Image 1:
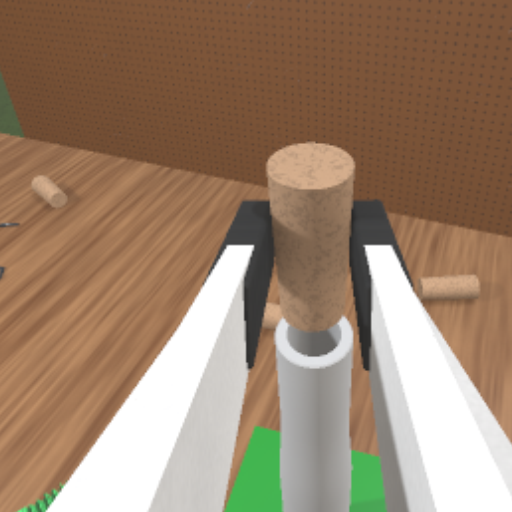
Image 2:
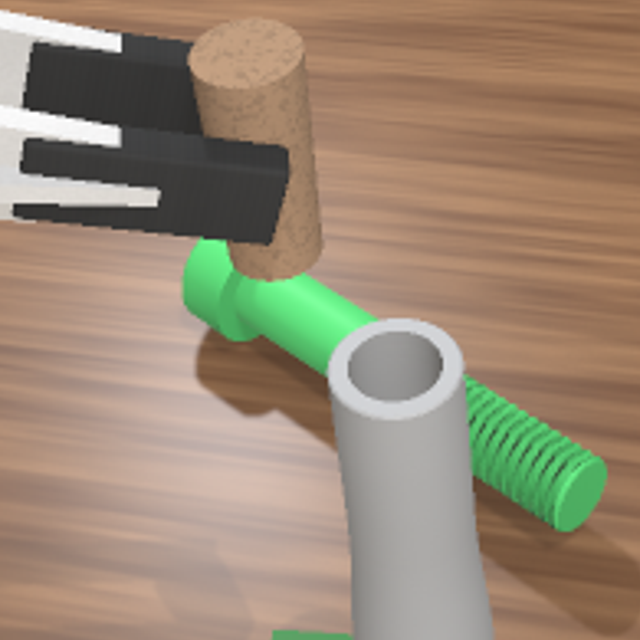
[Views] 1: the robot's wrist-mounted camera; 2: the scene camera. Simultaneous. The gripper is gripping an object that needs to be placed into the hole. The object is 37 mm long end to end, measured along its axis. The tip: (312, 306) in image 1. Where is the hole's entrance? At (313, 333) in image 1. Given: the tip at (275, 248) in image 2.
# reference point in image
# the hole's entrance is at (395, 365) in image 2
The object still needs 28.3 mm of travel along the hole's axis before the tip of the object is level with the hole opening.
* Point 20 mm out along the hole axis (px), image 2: (385, 274)
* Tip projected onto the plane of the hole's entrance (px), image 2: (295, 379)
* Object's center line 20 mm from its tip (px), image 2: (260, 146)
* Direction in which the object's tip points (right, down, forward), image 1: [0.02, 0.83, 0.55]
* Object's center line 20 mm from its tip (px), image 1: (311, 236)
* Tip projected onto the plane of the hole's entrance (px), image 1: (313, 384)
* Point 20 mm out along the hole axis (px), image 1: (313, 281)
